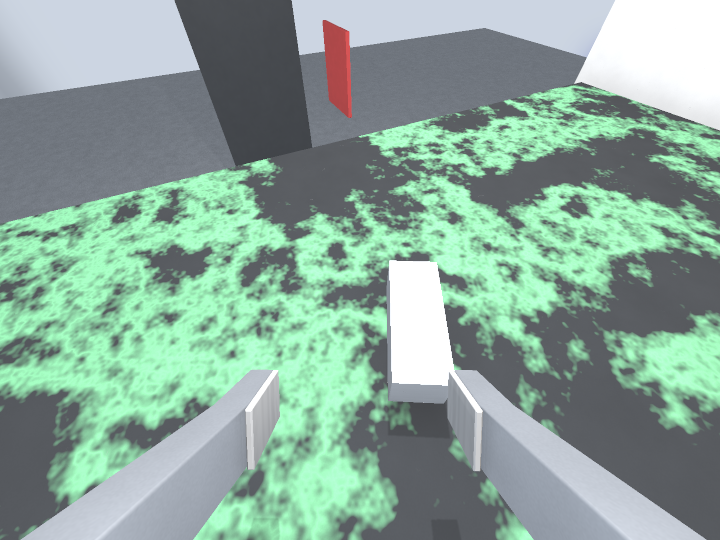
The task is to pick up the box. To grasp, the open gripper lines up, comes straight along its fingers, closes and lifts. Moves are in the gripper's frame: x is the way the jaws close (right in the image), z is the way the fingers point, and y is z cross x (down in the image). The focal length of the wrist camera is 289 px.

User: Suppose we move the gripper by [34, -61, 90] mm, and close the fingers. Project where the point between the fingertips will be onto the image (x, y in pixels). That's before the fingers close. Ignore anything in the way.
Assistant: [410, 248]

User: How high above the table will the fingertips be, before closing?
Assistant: 53 mm

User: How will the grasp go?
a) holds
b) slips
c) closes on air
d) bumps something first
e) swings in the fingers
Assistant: c
